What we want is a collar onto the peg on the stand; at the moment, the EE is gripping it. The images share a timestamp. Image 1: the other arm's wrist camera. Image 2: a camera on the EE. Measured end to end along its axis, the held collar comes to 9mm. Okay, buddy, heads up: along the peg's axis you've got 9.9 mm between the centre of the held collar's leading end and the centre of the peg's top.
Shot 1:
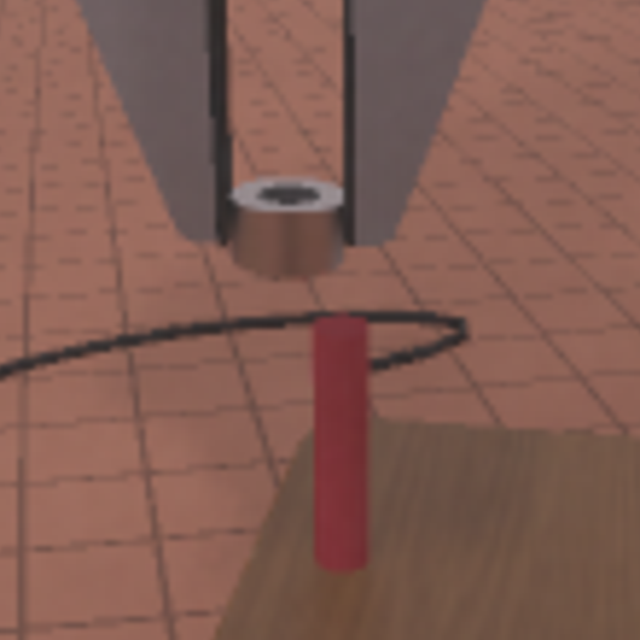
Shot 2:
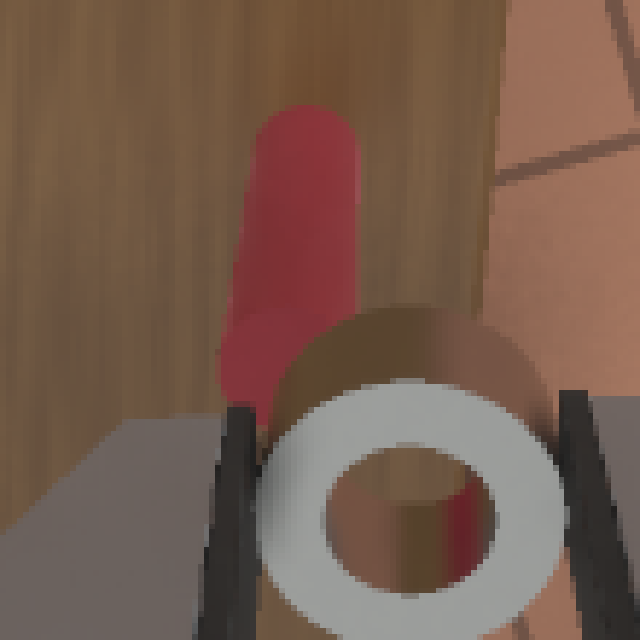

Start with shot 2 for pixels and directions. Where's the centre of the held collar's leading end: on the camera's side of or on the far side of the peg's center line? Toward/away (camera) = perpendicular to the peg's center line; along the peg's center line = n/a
camera's side
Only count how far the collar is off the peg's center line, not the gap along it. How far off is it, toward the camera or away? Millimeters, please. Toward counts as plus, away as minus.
+1.2 mm
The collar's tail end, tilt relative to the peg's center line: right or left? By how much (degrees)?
2° left
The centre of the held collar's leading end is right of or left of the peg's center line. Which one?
right
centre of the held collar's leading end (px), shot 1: (288, 259)
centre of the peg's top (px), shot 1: (341, 326)
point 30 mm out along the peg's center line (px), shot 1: (340, 114)
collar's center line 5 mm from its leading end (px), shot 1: (288, 223)
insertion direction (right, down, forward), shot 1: [0.00, 0.93, 0.37]
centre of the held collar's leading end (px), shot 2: (411, 435)
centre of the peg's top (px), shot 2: (286, 370)
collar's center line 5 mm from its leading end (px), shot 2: (410, 481)
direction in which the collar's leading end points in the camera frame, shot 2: [0.08, -0.51, 0.86]
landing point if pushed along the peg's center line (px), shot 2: (409, 356)
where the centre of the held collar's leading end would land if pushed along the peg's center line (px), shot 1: (289, 326)
